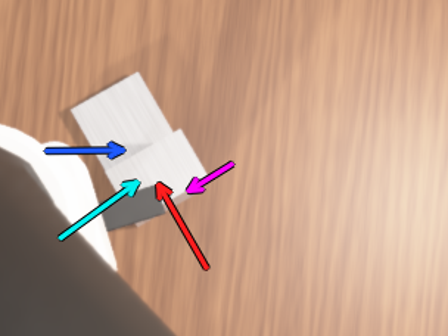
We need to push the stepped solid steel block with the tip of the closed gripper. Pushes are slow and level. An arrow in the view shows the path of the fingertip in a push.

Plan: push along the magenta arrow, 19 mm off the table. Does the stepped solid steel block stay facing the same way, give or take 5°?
No
